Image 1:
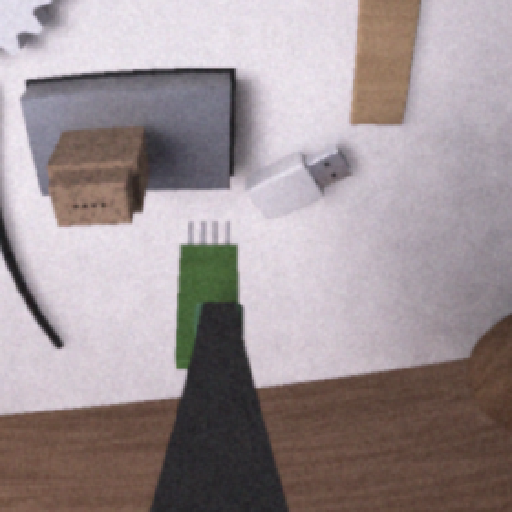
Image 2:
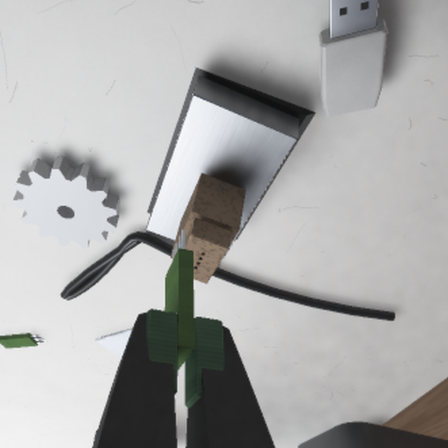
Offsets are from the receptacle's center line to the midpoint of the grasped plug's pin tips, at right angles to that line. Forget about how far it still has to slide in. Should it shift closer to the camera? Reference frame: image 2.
No
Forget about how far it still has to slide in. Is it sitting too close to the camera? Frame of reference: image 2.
Yes
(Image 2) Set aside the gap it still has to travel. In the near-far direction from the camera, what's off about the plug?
It's too near the camera.
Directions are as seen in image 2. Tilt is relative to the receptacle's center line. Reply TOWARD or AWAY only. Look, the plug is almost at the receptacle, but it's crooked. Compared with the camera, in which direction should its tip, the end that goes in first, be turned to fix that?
AWAY
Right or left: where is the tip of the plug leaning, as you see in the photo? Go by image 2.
left
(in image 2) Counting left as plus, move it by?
-7 mm
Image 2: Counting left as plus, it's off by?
7 mm
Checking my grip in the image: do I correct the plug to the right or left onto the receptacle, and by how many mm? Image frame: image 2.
Right, 7 mm
